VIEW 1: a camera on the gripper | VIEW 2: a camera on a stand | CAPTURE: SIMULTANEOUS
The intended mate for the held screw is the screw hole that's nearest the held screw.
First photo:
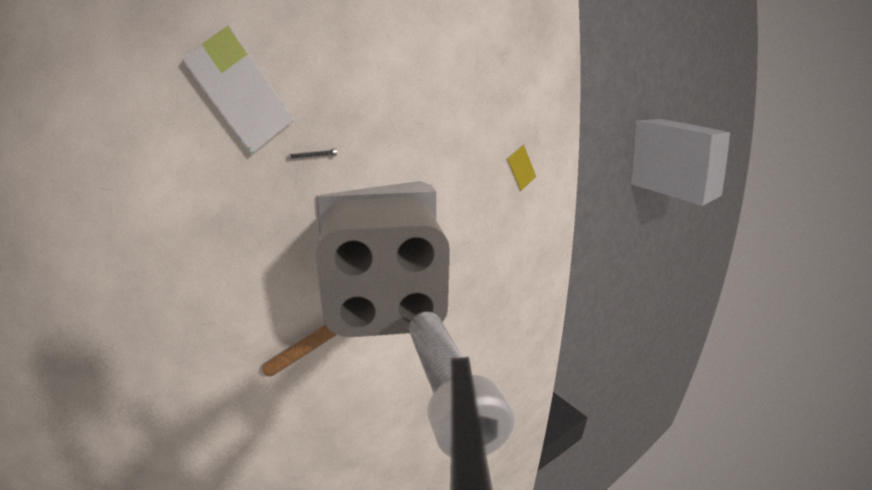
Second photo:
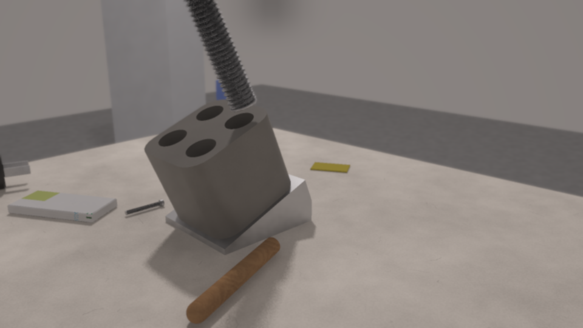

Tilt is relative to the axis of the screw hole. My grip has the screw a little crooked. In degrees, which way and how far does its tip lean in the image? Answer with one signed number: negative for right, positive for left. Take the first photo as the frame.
4°
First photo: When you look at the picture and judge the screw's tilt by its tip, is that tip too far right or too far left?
The tip is too far left.
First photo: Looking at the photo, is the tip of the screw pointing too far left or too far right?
It's pointing too far left.
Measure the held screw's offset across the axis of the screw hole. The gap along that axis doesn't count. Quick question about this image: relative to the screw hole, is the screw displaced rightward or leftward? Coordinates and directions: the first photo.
It's displaced rightward.
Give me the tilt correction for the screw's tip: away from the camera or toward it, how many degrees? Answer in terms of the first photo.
Toward the camera, 8°
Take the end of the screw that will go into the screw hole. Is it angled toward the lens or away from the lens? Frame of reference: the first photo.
Away from the lens
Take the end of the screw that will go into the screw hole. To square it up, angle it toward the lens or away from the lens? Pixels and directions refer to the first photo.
Toward the lens
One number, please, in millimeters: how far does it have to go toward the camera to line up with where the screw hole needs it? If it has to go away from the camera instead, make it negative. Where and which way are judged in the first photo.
+6 mm
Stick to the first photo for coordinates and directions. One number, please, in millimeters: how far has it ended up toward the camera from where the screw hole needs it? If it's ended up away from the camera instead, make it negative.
-6 mm
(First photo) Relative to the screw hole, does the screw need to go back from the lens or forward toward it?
Forward toward the lens, 6 mm.
